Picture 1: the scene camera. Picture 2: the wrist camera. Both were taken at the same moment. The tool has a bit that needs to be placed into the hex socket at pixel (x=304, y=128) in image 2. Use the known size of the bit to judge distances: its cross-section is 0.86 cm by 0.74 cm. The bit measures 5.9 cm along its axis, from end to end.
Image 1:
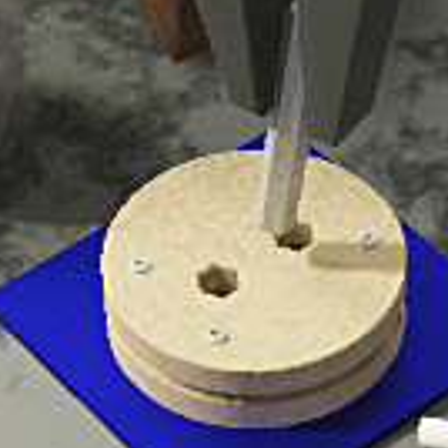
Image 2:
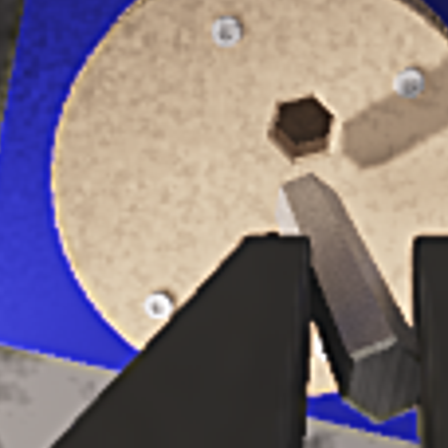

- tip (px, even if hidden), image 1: (274, 221)
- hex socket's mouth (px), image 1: (295, 233)
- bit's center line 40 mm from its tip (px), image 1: (297, 82)
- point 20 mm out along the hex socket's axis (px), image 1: (294, 164)
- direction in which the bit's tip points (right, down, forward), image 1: [-0.14, 0.68, 0.72]
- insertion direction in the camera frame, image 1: [-0.02, 0.71, 0.71]
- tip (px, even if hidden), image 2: (305, 202)
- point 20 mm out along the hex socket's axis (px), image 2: (304, 171)
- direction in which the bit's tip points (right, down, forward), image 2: [-0.16, -0.36, 0.92]
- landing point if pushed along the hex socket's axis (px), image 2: (305, 180)
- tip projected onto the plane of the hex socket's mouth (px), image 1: (275, 255)

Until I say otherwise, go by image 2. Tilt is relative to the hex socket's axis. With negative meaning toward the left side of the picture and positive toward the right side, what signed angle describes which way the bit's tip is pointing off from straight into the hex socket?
-7°

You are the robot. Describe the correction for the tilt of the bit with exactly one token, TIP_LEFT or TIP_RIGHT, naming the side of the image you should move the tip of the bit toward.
TIP_RIGHT

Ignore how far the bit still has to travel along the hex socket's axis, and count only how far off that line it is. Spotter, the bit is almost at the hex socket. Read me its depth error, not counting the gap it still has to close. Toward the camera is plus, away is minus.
-7.3 mm

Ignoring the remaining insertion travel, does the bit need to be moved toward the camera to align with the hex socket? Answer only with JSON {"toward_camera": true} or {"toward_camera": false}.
{"toward_camera": true}

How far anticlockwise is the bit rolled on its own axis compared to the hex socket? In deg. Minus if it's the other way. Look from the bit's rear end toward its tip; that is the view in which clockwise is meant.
+6

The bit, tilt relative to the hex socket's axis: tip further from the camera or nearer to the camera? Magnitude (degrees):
further, 3°
